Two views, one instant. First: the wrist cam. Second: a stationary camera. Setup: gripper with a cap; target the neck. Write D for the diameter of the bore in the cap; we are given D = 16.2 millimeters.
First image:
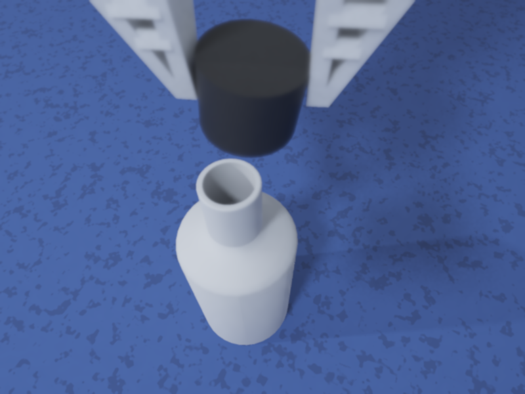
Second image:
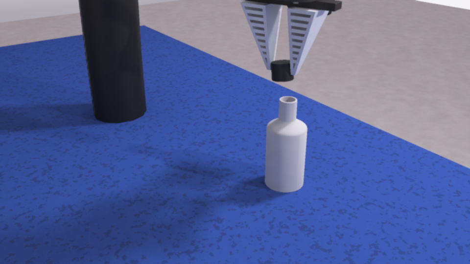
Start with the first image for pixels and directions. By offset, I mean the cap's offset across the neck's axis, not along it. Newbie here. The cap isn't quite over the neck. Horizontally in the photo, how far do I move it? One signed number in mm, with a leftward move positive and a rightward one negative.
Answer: +6 mm

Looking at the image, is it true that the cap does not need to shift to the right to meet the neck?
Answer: Yes

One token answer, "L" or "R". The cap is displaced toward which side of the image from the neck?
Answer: R

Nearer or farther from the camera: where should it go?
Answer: nearer

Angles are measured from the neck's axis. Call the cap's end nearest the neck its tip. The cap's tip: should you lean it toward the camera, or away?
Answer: toward

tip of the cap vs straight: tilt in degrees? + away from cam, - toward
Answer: +5°

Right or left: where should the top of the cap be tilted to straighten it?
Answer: left
